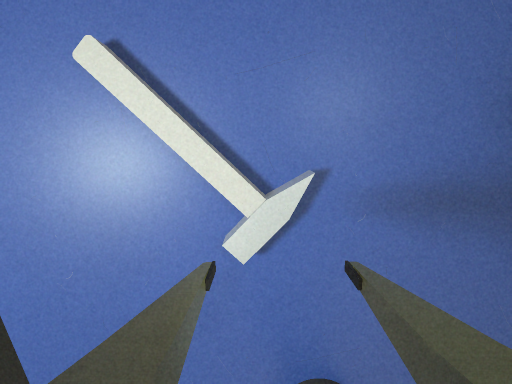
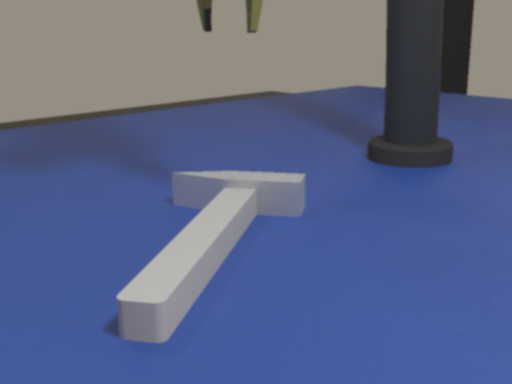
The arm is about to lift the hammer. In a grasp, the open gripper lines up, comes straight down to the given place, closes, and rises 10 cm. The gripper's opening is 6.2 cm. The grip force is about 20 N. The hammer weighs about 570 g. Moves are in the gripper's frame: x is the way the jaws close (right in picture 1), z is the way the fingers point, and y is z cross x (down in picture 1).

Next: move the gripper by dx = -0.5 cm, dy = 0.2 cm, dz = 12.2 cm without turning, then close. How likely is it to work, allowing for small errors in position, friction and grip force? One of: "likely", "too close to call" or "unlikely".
too close to call

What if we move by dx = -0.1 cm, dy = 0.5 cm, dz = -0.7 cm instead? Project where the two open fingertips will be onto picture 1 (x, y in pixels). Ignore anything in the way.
(211, 282) and (346, 281)

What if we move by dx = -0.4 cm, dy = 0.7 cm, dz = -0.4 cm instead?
(207, 282) and (338, 282)
